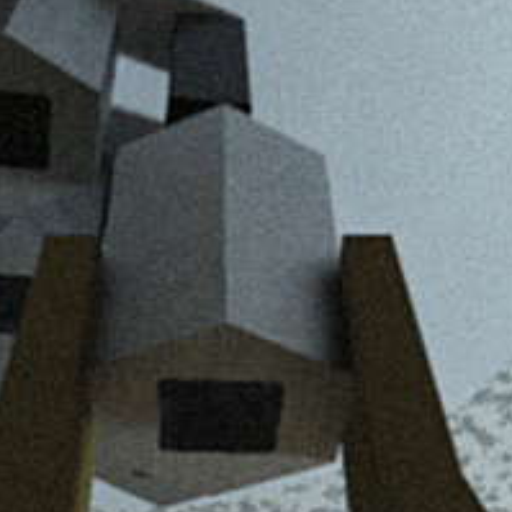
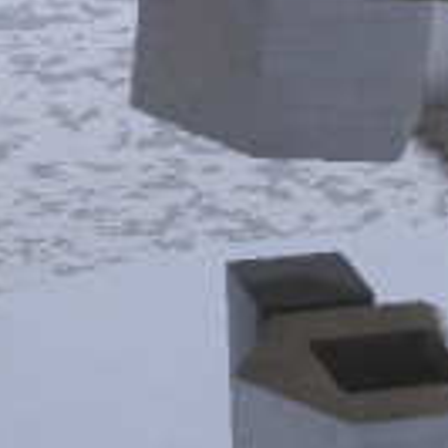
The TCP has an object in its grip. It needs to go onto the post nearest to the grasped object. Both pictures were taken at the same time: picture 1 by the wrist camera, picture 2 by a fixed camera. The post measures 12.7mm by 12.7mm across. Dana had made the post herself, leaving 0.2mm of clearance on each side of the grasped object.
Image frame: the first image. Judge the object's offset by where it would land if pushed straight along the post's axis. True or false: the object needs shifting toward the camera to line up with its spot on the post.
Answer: False
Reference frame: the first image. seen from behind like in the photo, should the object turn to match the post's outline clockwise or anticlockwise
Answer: clockwise
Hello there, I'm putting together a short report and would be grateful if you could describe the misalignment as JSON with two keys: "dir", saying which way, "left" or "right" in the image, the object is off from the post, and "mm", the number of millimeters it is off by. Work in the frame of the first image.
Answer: {"dir": "right", "mm": 2}
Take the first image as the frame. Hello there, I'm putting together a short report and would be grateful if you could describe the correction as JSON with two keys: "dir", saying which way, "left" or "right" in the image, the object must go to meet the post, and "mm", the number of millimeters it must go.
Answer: {"dir": "left", "mm": 2}
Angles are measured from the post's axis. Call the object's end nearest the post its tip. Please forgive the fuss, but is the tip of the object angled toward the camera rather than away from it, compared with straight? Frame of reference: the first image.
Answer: Yes
